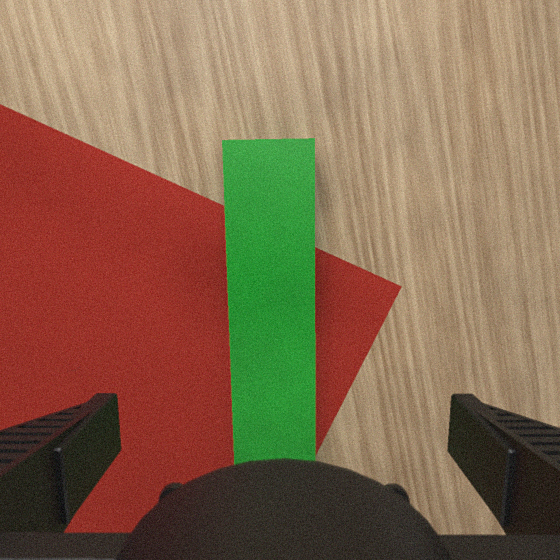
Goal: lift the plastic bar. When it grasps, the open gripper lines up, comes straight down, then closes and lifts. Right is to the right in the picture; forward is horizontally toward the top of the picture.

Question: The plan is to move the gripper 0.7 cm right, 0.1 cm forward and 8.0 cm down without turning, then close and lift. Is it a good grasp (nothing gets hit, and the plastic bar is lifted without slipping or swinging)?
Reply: Yes.
